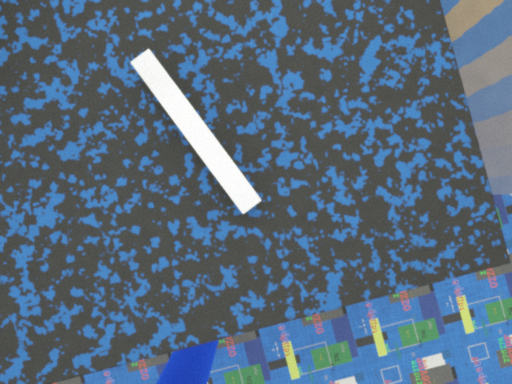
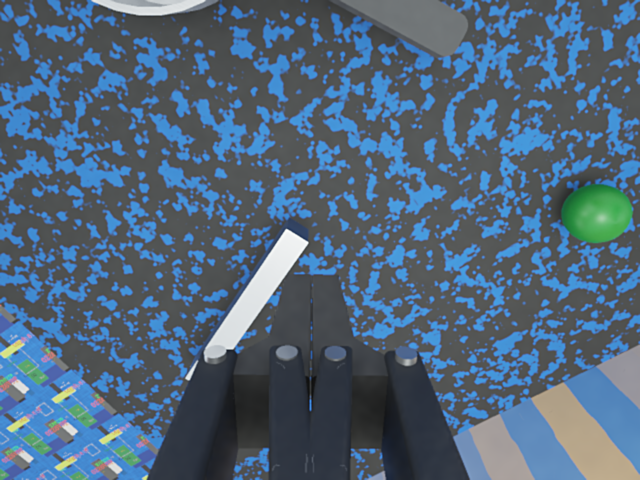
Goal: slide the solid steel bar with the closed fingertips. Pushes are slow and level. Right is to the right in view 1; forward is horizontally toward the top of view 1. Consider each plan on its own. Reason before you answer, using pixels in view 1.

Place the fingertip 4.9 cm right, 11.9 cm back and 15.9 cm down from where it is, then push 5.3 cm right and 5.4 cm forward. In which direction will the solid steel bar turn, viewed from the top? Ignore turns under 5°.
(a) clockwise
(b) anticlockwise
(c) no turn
Center of mass: (197, 133)
Path: (178, 186) to (244, 119)
Looking along the push, its line passes 1.8 cm right of the center of mass.
Pushing on the right turns it counterclockwise.
Answer: b

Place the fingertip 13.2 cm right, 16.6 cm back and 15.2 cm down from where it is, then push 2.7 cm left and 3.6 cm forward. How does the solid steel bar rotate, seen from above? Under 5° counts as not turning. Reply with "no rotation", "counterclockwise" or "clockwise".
Center of mass: (197, 133)
Path: (283, 246) to (249, 200)
Looking along the push, its line passes 0.1 cm right of the center of mass.
That leaves almost no lever to turn it.
Answer: no rotation

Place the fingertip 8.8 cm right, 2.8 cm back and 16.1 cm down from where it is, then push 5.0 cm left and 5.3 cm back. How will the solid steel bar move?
Center of mass: (197, 133)
Path: (227, 74) to (165, 139)
Looking along the push, its line passes 1.7 cm right of the center of mass.
Pushing on the right turns it counterclockwise.
Answer: It slides, and turns counterclockwise by about 35° (seen from above).
